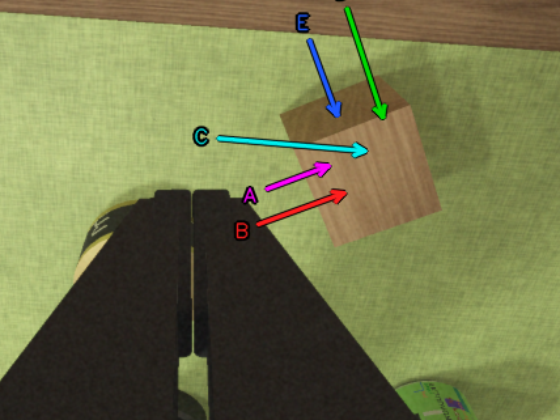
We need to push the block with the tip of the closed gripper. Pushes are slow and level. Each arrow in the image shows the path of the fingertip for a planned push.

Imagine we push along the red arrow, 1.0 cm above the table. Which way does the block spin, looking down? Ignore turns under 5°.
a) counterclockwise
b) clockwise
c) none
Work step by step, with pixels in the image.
The push goes from (258, 224) to (343, 193).
In the image, it goes mostly right.
The center of mass is at (356, 160). Projected to the push's height, it's at (349, 149).
The push's line passes below the center of mass.
Pushing right, below the center of mass, turns it counterclockwise.
Answer: a
